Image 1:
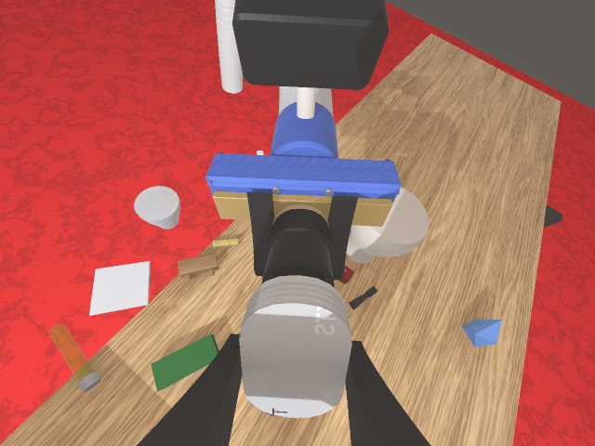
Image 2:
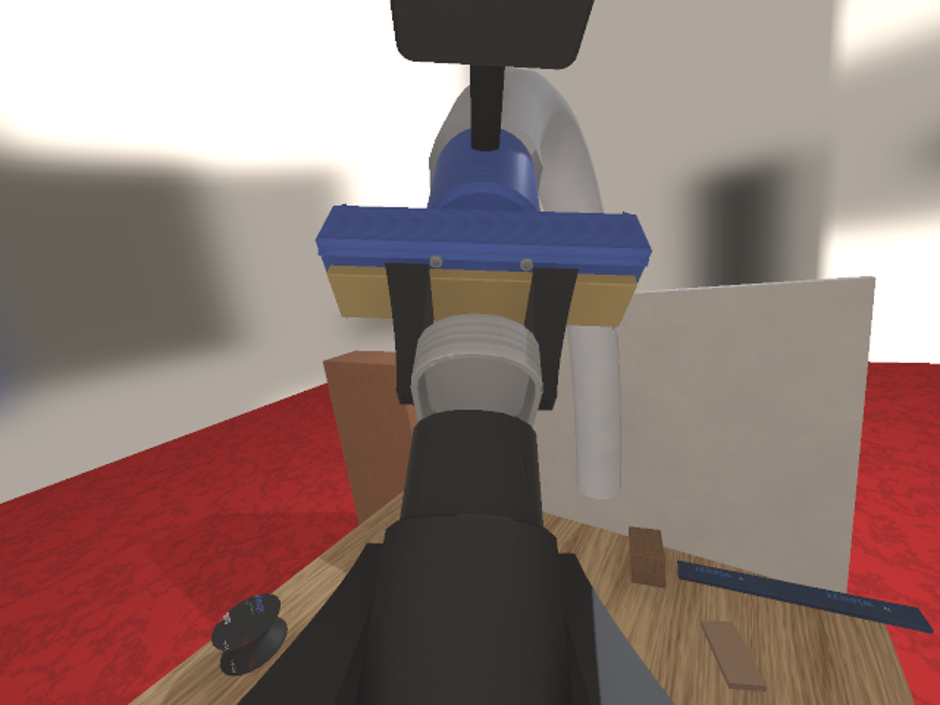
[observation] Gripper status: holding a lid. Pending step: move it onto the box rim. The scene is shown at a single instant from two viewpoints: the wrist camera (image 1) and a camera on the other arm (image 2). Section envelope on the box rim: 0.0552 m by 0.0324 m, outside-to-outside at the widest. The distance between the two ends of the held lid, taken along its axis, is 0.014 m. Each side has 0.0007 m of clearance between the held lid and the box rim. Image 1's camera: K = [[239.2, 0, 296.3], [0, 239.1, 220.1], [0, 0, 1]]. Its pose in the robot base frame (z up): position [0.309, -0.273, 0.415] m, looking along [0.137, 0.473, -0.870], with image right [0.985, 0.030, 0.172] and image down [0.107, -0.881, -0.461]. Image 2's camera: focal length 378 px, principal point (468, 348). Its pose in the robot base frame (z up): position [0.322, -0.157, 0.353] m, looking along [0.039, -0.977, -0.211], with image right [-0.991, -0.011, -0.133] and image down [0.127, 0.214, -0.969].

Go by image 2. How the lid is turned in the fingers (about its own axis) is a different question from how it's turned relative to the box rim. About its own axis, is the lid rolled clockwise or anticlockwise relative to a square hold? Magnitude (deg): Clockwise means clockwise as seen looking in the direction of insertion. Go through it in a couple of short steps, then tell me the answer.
Across its leading end, its midline runs from (415, 412) to (535, 417)
Square in the fingers, that would run from (415, 412) to (535, 417)
So it's rolled about 0°
=> 0°
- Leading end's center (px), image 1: (295, 335)
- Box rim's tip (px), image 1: (296, 308)
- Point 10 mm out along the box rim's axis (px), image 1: (296, 326)
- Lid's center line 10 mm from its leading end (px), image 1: (294, 358)
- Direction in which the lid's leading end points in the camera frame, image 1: [0.04, -0.41, 0.91]
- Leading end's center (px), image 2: (475, 414)
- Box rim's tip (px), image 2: (473, 459)
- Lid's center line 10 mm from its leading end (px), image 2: (476, 388)
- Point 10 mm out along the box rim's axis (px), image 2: (474, 428)
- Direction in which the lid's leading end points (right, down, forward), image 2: [-0.05, 0.77, -0.64]
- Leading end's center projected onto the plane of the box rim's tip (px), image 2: (473, 459)
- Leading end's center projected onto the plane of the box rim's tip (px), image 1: (296, 308)
